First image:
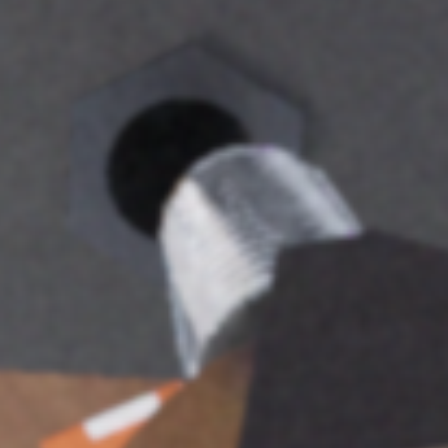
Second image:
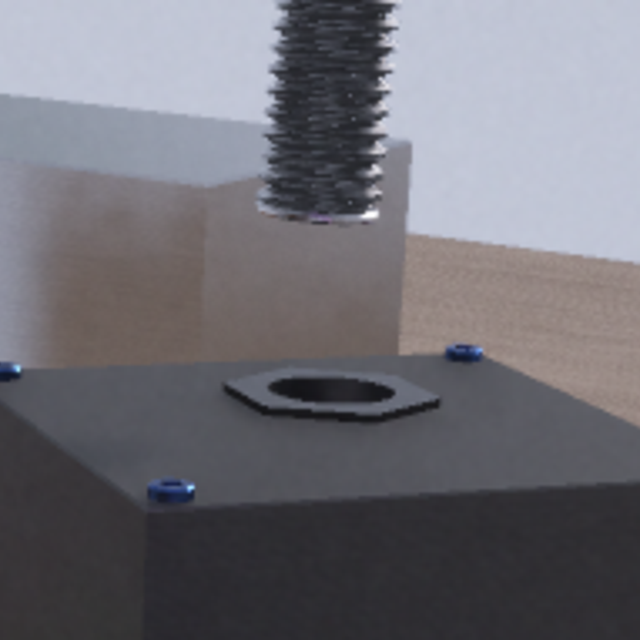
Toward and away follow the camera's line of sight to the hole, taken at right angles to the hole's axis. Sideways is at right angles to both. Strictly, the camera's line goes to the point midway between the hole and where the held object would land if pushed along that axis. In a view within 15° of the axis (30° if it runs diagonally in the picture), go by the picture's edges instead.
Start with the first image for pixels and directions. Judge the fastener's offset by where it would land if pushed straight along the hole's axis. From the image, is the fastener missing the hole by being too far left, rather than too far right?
No
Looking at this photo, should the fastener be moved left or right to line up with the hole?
It should be moved left.
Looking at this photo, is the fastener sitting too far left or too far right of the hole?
It's sitting too far right.
